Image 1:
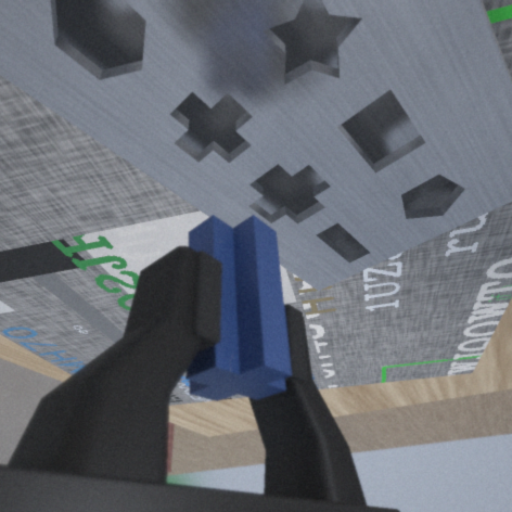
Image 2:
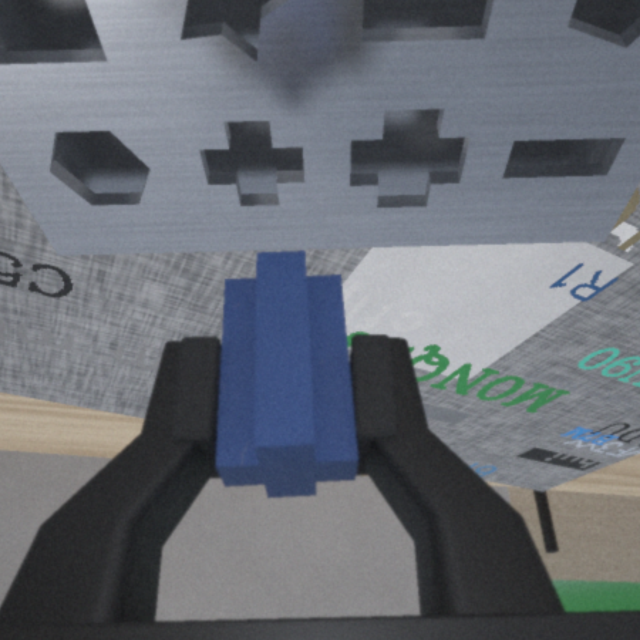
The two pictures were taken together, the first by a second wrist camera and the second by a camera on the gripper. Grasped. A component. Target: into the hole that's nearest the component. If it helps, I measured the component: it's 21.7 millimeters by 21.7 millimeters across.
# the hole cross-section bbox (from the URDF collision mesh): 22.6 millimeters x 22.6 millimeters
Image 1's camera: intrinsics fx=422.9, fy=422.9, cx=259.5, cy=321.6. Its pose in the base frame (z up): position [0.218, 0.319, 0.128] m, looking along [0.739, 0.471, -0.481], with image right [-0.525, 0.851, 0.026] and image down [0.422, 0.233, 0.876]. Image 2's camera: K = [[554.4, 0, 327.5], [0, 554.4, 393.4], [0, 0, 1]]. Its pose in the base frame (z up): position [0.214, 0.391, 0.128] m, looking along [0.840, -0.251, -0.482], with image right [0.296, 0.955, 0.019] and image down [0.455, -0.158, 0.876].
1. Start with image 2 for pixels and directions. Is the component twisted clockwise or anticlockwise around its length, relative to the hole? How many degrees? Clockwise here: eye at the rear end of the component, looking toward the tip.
clockwise, 1.3 degrees
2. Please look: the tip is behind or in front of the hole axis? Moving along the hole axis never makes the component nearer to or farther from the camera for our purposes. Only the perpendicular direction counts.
in front
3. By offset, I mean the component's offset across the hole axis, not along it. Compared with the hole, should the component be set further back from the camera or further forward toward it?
Further back
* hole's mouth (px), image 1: [212, 130]
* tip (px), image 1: [232, 243]
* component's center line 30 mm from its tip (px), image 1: [237, 352]
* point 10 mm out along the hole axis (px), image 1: [211, 154]
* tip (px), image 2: [284, 291]
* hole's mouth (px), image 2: [253, 166]
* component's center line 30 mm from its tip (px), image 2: [287, 431]
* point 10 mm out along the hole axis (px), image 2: [251, 197]
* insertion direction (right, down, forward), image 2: [-0.02, -0.88, 0.48]
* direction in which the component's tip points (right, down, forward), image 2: [-0.06, -0.87, 0.50]
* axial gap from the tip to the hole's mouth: 36.6 mm
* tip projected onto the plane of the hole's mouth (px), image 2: [287, 163]
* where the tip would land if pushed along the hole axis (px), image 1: [233, 146]
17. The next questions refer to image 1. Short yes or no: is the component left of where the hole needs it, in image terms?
No
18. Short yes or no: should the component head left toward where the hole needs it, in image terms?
Yes
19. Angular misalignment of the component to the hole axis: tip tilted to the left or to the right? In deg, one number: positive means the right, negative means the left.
-2.3
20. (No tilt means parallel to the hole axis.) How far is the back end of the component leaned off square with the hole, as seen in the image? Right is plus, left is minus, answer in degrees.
2.3°
